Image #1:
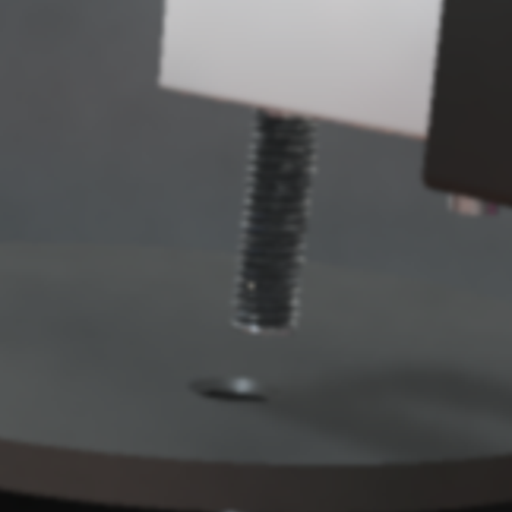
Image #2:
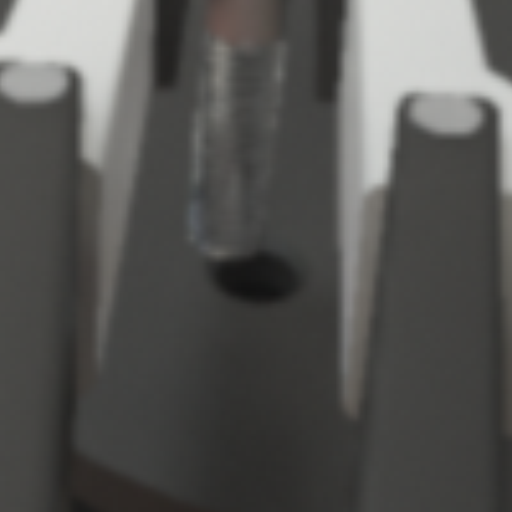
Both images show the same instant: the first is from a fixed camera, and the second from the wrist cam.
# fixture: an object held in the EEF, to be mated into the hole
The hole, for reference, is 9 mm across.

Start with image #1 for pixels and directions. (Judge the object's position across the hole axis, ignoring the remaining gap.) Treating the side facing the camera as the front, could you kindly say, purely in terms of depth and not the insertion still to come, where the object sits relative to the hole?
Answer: In front of it
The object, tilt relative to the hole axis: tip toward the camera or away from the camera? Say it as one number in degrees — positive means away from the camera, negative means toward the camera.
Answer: -1
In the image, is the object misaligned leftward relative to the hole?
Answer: No
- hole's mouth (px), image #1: x=234, y=389
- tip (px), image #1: x=262, y=328
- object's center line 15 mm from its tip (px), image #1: x=277, y=199
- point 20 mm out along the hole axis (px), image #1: x=249, y=226
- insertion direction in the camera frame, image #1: [-0.06, 0.96, 0.28]
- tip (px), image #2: x=226, y=234
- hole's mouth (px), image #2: x=257, y=267
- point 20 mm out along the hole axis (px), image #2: x=267, y=110
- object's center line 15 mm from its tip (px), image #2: x=237, y=111
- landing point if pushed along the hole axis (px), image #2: x=221, y=308
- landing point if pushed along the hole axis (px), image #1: x=255, y=406
